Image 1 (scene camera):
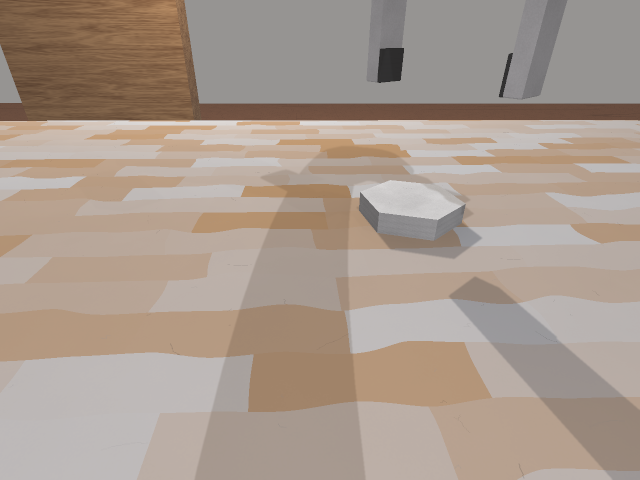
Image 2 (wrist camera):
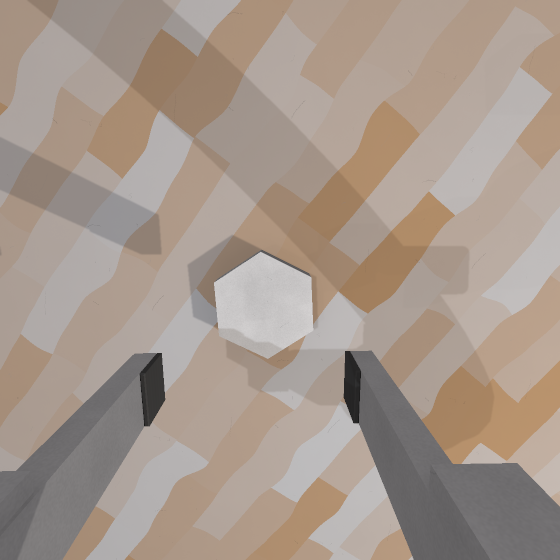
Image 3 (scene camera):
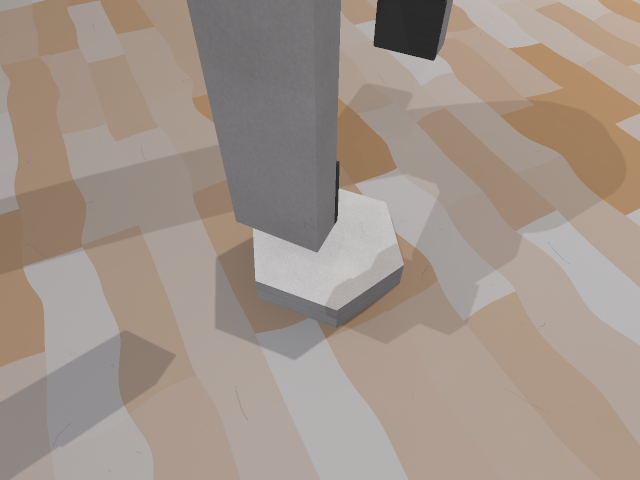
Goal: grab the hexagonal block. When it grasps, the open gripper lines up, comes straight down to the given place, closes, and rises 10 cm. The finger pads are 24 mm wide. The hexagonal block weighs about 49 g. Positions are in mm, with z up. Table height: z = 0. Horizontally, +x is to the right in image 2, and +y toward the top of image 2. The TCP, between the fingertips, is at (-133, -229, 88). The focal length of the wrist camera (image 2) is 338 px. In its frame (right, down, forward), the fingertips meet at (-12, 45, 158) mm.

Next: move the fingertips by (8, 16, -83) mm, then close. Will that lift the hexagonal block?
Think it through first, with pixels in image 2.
Open fingertips: (211, 299) and (331, 298)
Their height above the table: 4 mm
Way in: clear.
The fingers overlap it by 11 mm from their tips.
Width at the pads: 64 mm
Once gripped, the pads press on it head-on.
Weight: about 49 g
Center of mass: (264, 304), 3 mm horizontally from the middle of where it's gripped
The pads can hold that.
Answer: Yes.

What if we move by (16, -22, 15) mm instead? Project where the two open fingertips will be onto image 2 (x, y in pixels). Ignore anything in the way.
(192, 439) and (385, 436)

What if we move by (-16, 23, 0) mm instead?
(126, 328) and (312, 326)
